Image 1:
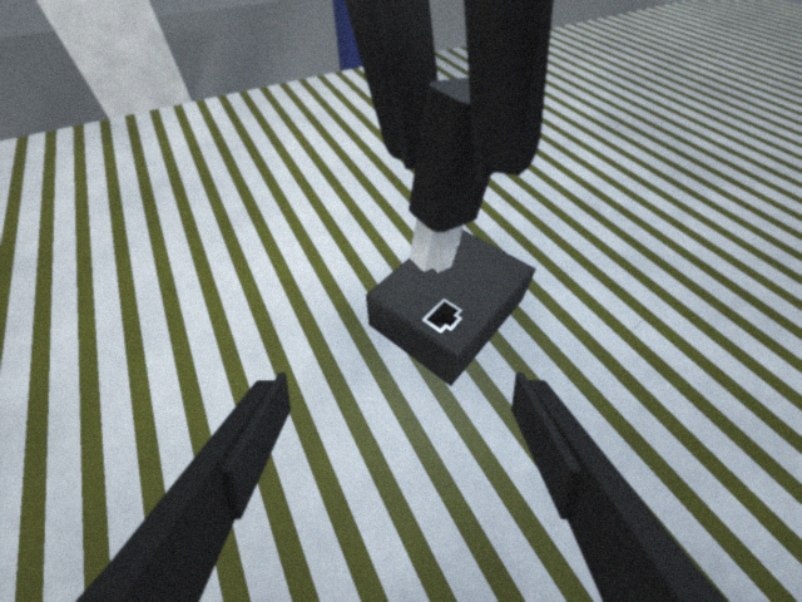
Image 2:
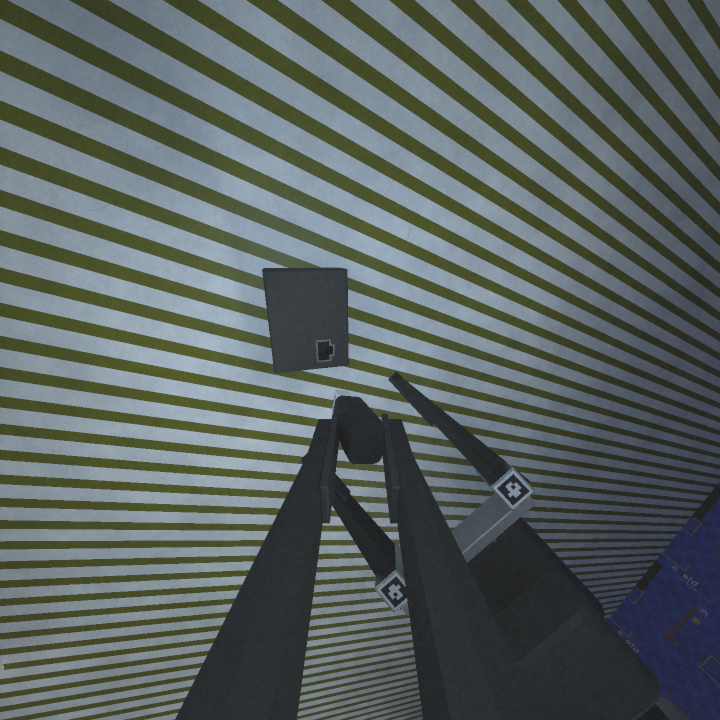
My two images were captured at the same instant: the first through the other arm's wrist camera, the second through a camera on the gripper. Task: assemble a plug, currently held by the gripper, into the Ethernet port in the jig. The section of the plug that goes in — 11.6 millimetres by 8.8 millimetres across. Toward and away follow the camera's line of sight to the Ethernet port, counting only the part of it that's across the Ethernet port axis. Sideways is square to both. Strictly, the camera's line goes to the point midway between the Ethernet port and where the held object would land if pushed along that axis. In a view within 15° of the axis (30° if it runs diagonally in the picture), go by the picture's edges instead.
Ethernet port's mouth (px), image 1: (442, 315)
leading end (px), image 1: (432, 259)
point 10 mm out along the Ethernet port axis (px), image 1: (445, 299)
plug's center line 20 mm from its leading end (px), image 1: (446, 197)
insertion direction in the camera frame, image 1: [-0.01, 0.61, 0.79]
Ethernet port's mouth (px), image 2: (323, 350)
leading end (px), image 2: (339, 401)
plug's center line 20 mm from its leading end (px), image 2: (350, 416)
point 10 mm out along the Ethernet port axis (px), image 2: (326, 356)
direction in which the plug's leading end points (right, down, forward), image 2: [-0.29, -0.20, 0.94]
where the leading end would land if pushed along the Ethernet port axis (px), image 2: (325, 370)
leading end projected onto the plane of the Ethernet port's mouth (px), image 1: (423, 337)
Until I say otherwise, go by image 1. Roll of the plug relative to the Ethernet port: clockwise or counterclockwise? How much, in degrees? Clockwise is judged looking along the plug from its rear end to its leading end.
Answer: 12.9 degrees clockwise
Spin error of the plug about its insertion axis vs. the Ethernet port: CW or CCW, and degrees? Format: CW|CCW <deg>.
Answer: CW 12.9
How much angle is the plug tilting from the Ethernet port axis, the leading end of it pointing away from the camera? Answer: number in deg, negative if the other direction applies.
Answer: -6.6
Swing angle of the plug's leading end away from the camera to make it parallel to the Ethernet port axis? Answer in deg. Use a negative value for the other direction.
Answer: +6.6
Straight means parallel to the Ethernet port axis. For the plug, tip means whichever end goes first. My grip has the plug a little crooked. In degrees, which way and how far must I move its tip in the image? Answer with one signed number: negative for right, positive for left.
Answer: -5.5°
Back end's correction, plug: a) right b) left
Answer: b
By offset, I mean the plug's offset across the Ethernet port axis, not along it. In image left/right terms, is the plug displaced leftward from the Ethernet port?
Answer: Yes
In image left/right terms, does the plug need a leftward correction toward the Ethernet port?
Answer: No
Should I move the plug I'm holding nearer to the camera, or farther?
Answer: I should move it farther.
